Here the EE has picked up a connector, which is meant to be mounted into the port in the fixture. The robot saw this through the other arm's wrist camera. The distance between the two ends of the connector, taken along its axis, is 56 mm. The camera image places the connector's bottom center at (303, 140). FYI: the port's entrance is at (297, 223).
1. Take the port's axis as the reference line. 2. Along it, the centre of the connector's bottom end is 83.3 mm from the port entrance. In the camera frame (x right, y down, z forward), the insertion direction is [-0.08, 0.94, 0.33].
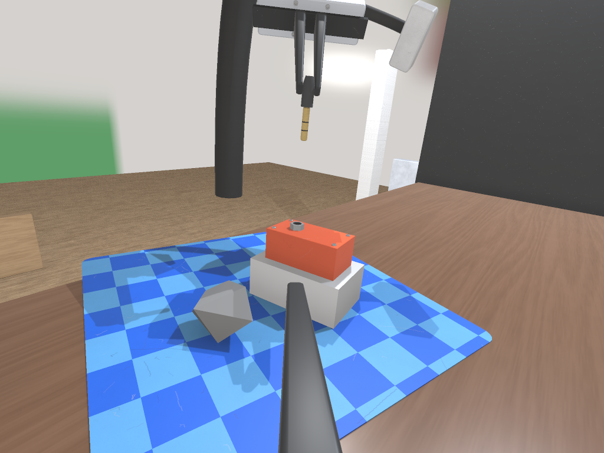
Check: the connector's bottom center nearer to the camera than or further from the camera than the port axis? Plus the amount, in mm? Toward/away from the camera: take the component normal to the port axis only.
Unclear from this view: somewhere between 3.0 mm nearer and 11.0 mm further. A closer look or another angle would help.
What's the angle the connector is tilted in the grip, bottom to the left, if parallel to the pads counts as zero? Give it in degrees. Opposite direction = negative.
0
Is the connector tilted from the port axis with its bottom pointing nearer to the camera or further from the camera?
further
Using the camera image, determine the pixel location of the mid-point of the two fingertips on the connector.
(308, 91)
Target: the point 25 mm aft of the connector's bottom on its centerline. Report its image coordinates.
(306, 112)
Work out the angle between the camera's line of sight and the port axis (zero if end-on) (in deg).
71
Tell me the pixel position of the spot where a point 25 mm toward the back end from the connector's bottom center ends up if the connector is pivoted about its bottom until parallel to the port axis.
(305, 112)
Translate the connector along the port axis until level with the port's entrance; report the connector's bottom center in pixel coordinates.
(297, 223)
